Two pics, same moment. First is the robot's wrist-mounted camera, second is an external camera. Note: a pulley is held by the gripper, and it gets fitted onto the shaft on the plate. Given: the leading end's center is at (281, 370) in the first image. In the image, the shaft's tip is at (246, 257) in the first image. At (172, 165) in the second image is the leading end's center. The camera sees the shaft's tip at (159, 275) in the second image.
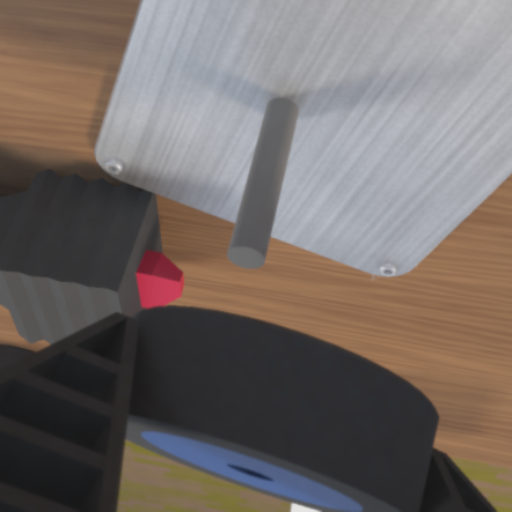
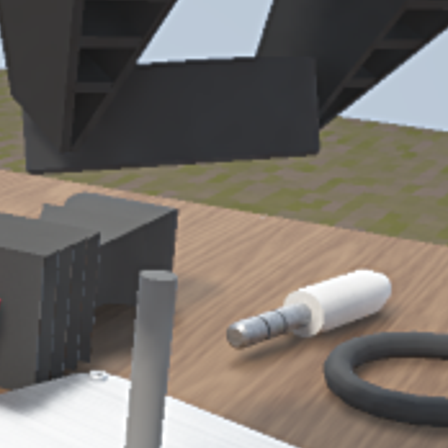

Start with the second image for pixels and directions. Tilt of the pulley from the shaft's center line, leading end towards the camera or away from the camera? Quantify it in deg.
11° towards

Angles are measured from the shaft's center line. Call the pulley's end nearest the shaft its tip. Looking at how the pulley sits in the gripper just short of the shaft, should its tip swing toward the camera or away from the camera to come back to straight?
Its tip should swing 11° away from the camera.

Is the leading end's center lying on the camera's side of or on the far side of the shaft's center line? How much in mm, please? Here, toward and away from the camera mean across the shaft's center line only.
11.1 mm to the camera's side

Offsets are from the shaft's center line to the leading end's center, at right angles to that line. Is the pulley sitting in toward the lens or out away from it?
in

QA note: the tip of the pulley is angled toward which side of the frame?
Right

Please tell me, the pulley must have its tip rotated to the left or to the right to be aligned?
To the left.

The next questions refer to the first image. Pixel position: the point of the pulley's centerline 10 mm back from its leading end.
(262, 434)

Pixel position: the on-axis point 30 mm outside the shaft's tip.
(206, 418)

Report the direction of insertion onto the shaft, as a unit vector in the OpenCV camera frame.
[0.19, -0.76, 0.62]

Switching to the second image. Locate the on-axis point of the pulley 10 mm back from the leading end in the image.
(168, 105)

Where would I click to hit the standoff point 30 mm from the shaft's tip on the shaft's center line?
(175, 107)

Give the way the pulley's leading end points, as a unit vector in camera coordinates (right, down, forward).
[0.07, 1.00, 0.05]

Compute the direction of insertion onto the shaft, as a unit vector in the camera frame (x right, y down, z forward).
[-0.07, 0.96, 0.25]

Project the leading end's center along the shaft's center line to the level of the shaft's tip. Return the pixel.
(160, 292)

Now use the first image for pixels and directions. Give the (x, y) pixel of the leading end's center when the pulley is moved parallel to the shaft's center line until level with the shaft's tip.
(304, 253)
